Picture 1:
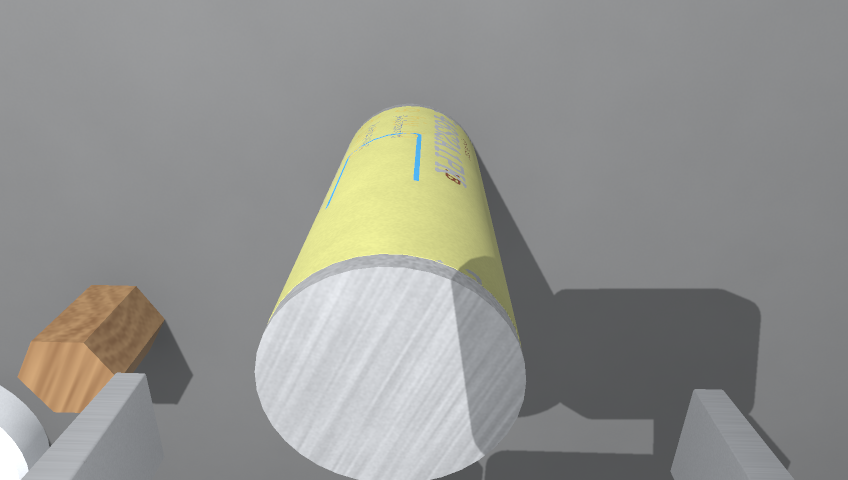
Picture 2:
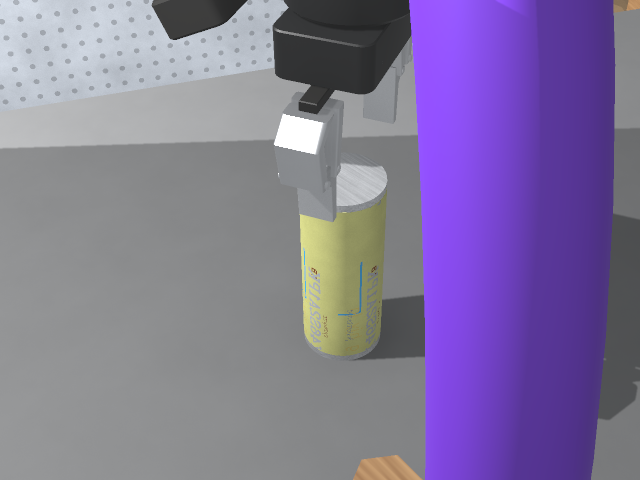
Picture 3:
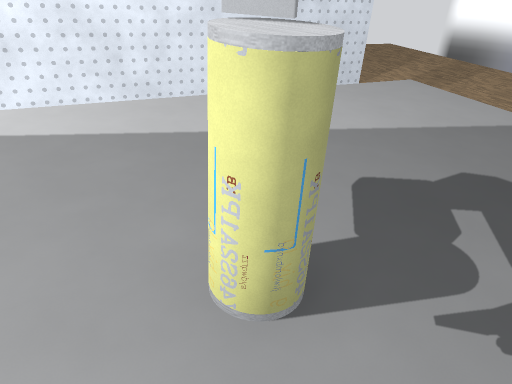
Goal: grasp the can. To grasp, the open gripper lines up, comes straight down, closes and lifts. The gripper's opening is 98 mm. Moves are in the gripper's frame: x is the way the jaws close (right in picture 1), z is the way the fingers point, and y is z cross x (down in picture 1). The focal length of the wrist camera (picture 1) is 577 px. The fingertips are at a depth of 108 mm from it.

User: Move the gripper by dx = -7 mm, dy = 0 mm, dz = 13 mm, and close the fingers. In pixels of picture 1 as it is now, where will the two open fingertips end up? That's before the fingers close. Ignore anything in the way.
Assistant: [150, 373] and [624, 386]

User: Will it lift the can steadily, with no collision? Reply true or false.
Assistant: true

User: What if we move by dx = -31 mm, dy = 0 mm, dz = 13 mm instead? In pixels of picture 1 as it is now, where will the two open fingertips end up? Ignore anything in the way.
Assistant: [30, 369] and [504, 382]

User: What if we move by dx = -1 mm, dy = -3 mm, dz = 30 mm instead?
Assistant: [203, 317] and [628, 329]

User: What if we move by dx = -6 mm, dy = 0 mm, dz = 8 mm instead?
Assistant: [142, 389] and [637, 403]
